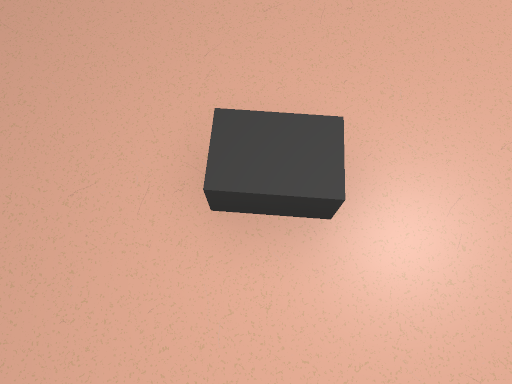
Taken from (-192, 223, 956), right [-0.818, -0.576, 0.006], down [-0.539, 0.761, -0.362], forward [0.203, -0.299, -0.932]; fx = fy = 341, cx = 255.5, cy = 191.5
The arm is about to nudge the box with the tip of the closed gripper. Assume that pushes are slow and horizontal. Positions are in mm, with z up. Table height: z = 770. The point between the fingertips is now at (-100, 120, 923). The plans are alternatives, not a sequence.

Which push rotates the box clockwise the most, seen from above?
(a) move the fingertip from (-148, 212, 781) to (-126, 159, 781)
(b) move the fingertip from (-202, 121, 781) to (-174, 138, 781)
(a)

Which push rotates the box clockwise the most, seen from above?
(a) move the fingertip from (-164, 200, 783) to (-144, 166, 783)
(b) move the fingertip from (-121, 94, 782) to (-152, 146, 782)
(a)

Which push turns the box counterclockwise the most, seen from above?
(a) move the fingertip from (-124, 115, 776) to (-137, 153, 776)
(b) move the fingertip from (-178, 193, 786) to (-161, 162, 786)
(a)

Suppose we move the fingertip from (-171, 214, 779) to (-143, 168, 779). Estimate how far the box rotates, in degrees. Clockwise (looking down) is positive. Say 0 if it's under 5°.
33

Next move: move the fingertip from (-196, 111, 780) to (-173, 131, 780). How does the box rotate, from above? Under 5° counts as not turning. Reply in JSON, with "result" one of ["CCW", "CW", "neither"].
{"result": "neither"}

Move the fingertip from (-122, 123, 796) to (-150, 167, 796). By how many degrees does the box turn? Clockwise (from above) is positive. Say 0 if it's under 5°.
-46

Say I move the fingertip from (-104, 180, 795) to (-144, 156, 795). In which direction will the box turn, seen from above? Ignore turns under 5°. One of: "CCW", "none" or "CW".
none

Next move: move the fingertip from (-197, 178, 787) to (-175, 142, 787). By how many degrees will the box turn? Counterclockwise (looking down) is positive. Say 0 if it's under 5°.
37

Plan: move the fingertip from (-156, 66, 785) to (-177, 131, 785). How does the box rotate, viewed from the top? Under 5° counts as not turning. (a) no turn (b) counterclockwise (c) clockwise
c
